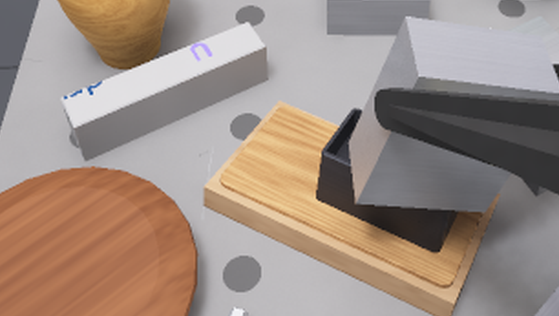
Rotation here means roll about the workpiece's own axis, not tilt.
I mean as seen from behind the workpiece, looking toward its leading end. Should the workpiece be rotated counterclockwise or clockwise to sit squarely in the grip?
counterclockwise
